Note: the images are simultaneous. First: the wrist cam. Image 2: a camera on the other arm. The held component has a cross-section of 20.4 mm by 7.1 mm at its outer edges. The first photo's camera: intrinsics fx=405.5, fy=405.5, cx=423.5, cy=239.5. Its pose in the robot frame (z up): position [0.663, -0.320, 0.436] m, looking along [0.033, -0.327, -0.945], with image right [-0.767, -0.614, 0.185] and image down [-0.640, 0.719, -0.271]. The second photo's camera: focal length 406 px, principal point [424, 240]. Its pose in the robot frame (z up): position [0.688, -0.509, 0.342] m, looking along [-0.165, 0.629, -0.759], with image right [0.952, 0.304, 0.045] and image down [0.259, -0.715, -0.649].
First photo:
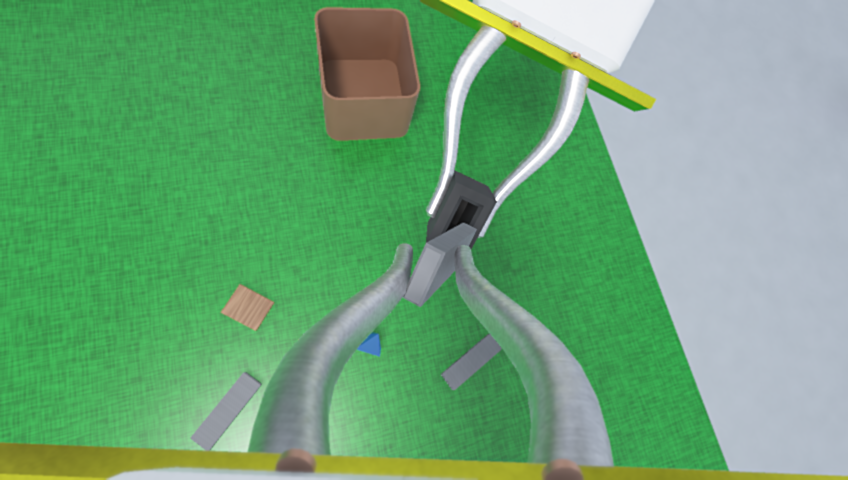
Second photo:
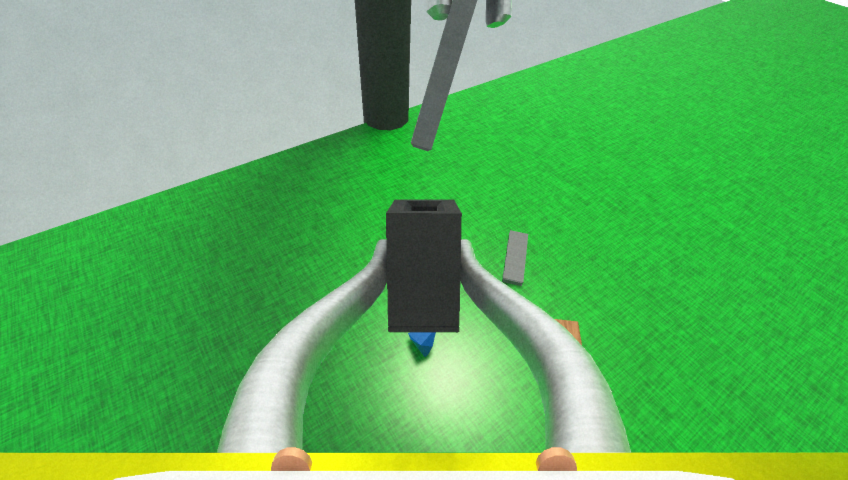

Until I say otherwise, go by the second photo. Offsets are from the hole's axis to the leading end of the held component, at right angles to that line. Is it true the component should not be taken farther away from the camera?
Yes
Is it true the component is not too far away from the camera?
No
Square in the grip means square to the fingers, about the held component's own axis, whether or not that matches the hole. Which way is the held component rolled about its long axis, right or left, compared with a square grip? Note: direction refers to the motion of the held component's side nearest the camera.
Left
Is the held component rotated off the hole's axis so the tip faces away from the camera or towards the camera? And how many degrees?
4° away
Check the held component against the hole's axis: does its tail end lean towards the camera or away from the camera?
Towards
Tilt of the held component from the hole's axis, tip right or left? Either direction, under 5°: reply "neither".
Left
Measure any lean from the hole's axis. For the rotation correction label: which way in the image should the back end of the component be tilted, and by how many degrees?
Left, 17°
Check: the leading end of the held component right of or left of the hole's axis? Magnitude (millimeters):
1.5 mm left
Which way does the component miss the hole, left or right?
left
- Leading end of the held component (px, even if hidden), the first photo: [461, 244]
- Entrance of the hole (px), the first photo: [460, 223]
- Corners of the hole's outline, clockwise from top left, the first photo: [462, 200], [479, 207], [459, 245], [443, 237]
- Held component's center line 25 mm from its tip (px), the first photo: [450, 253]
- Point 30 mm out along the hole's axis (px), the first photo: [464, 241]
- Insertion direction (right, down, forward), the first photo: [0.03, -0.33, 0.94]
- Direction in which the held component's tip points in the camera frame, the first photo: [0.27, -0.14, 0.95]
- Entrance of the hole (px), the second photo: [424, 205]
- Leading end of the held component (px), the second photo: [419, 147]
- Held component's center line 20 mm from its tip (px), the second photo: [437, 90]
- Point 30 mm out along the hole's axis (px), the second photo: [424, 117]
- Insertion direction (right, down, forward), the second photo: [0.00, 0.98, 0.21]
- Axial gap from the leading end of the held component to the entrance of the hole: 20.3 mm
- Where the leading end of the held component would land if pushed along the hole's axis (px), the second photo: [420, 203]
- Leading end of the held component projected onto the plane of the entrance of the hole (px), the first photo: [459, 231]
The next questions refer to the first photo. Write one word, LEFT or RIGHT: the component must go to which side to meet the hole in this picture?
RIGHT
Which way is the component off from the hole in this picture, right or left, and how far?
Left, 1.5 mm
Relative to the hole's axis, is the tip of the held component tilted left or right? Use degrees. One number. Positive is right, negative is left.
12
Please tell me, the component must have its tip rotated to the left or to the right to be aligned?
To the left.
